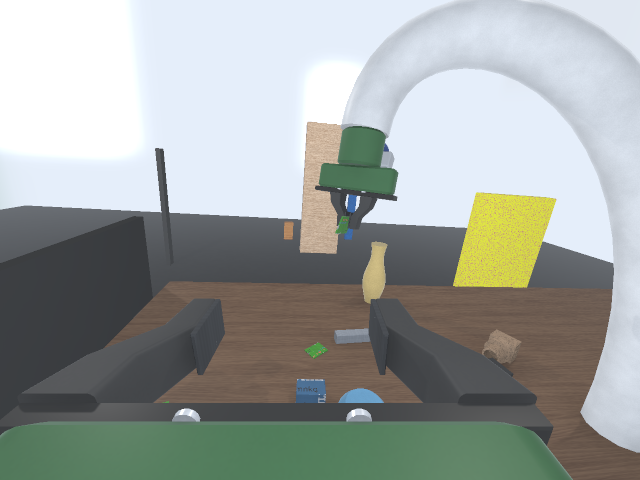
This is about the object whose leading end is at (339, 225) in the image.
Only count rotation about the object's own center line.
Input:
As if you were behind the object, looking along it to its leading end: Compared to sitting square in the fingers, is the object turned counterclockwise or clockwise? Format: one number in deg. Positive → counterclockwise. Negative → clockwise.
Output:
14
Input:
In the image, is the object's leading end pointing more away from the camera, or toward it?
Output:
toward
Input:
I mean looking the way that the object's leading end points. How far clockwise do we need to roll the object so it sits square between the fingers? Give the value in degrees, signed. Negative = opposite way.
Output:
14
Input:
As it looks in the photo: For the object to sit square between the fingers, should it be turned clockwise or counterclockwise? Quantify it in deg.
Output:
14° counterclockwise
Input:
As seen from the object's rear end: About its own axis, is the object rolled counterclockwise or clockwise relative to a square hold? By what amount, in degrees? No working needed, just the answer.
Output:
14° counterclockwise
